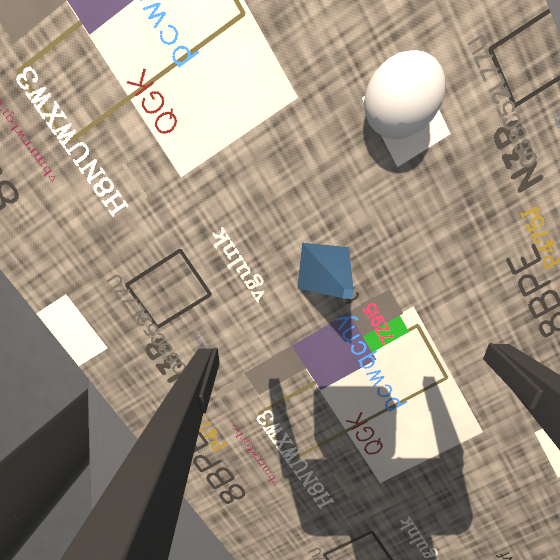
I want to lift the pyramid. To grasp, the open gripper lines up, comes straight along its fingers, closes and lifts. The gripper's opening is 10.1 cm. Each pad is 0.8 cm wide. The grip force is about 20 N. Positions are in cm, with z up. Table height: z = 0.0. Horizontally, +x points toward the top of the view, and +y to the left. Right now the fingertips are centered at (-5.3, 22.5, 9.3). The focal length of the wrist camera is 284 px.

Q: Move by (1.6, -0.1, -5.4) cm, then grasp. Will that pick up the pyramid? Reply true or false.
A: true

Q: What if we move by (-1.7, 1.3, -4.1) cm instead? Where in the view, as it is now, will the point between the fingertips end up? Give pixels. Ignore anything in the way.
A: (307, 349)

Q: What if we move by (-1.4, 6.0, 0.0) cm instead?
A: (195, 386)

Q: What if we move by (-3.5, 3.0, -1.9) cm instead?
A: (273, 404)

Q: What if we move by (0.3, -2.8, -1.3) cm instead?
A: (409, 332)

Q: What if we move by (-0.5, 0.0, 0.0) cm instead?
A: (350, 365)

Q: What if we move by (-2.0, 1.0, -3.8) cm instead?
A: (312, 355)

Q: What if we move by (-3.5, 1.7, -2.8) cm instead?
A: (301, 393)

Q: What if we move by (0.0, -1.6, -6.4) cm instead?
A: (352, 306)
